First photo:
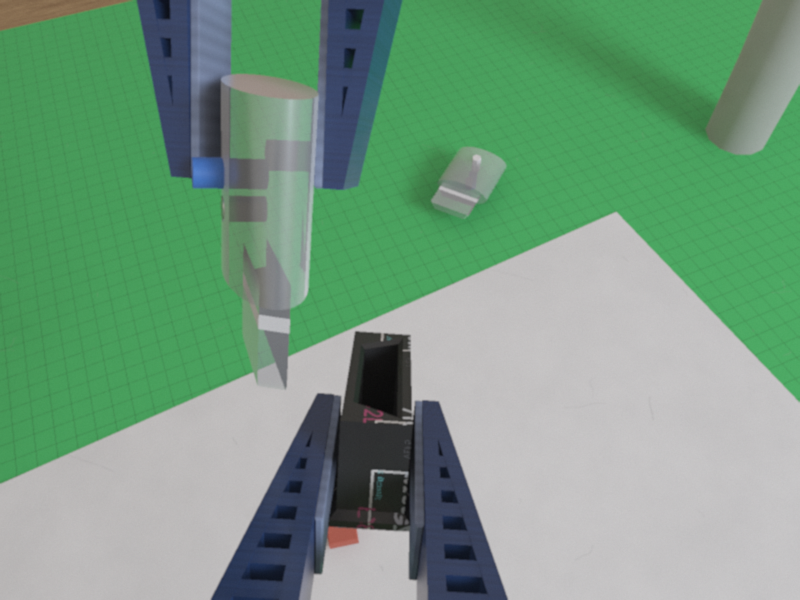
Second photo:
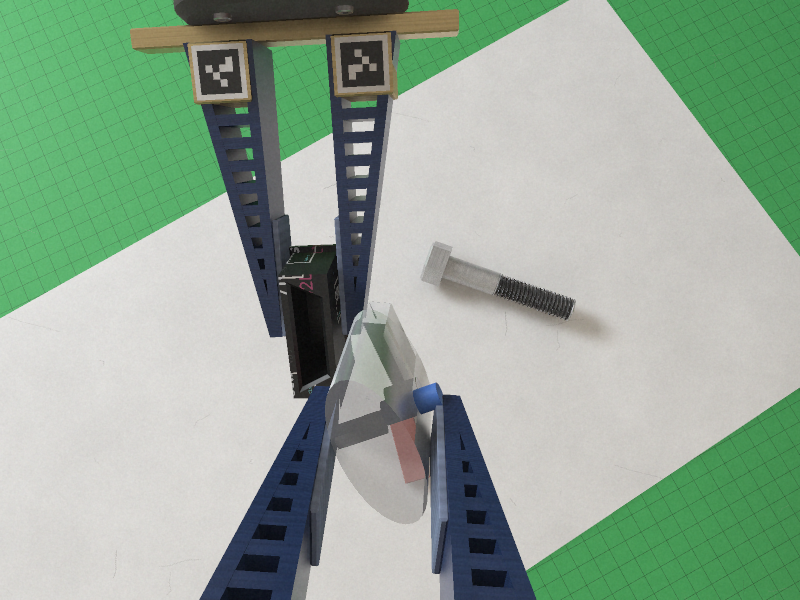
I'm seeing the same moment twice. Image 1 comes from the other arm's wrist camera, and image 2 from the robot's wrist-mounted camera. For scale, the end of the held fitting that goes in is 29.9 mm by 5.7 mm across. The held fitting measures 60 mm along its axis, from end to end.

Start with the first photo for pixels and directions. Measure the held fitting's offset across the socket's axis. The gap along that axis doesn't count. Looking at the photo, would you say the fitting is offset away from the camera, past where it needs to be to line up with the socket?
Yes

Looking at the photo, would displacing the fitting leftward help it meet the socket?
No

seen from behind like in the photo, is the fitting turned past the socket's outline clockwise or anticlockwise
anticlockwise

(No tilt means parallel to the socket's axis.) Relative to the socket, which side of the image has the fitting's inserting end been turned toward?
Left

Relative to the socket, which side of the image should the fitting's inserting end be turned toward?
Right

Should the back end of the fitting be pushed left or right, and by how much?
Left, 2°
